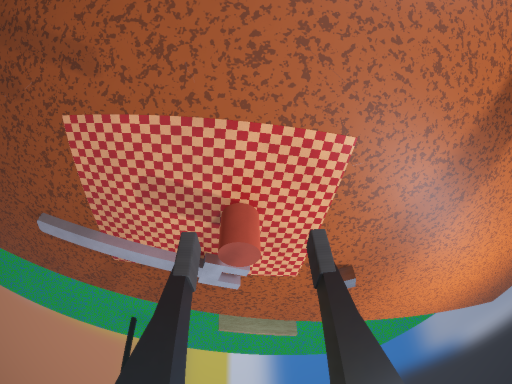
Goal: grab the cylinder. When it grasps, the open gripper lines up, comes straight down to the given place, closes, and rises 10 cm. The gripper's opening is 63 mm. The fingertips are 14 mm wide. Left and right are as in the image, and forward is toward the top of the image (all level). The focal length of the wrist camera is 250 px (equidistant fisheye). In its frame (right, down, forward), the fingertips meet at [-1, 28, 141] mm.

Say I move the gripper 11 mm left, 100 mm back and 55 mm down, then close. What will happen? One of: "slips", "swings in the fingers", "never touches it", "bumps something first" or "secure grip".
never touches it

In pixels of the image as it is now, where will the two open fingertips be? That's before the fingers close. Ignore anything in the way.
[211, 259] and [273, 258]

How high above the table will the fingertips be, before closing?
32 mm

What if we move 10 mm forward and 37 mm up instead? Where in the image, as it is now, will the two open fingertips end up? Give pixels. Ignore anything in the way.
[186, 289] and [323, 286]

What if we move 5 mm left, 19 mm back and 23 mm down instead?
[201, 232] and [291, 230]
